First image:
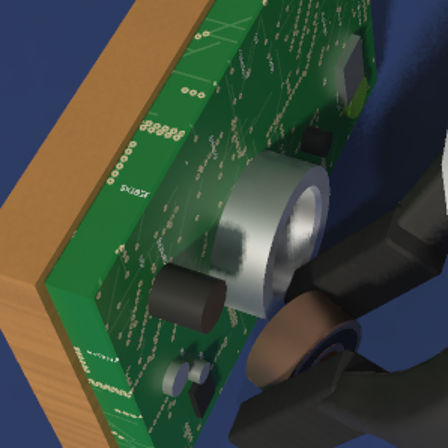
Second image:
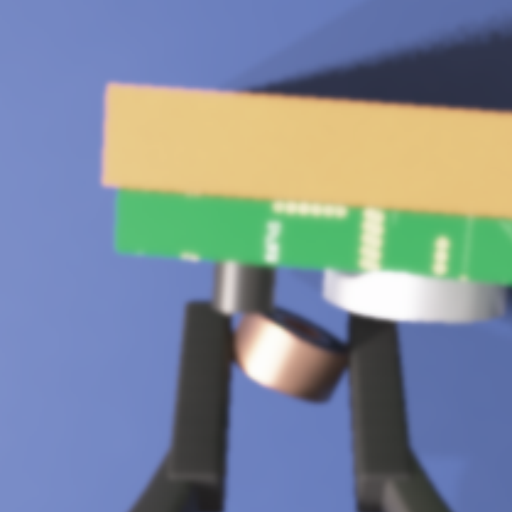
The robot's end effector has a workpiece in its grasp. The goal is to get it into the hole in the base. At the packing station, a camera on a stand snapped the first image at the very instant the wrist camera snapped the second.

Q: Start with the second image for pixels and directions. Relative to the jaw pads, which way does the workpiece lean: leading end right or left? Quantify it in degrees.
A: 26° right

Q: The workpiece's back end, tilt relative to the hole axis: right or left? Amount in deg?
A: 22° left

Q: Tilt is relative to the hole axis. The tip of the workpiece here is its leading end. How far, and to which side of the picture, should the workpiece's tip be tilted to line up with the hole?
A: 22° to the left
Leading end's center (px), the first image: [286, 336]
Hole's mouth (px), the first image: [297, 243]
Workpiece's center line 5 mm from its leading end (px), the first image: [311, 357]
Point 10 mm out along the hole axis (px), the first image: [358, 262]
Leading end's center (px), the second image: [301, 328]
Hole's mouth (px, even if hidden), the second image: [413, 302]
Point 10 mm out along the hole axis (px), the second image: [406, 372]
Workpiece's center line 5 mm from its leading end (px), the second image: [286, 359]
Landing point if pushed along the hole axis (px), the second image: [304, 293]
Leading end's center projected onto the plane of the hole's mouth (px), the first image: [256, 326]
